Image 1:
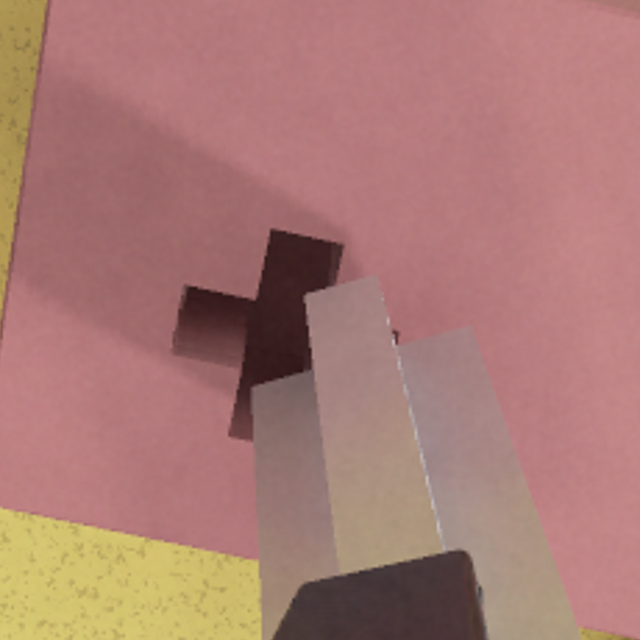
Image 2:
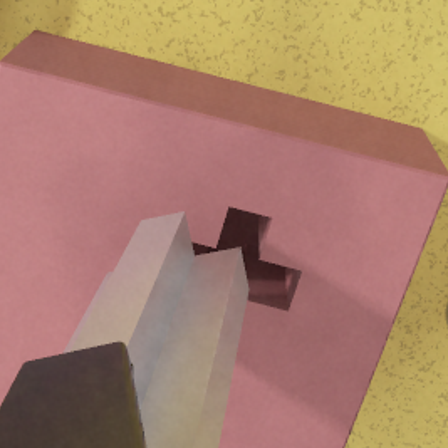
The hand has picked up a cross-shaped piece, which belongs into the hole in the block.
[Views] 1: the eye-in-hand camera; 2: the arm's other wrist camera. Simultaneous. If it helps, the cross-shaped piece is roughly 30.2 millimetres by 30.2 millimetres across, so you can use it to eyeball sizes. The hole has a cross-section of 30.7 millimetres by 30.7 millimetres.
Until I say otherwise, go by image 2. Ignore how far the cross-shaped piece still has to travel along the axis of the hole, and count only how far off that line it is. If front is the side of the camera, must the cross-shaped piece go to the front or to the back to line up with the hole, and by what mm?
To the back, 1.9 mm.
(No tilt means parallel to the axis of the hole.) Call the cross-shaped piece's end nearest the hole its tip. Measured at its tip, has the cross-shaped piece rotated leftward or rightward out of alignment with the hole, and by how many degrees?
Rightward, 3.6°
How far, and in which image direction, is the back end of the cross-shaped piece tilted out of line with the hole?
3.6° to the left
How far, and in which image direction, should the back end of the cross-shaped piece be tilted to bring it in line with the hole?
3.6° to the right
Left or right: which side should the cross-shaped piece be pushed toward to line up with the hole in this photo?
right
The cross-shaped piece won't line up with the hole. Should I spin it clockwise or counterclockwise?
Spin it 27.8° clockwise.
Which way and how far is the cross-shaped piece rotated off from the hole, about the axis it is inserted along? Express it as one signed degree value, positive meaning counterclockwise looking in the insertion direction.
+27.8°
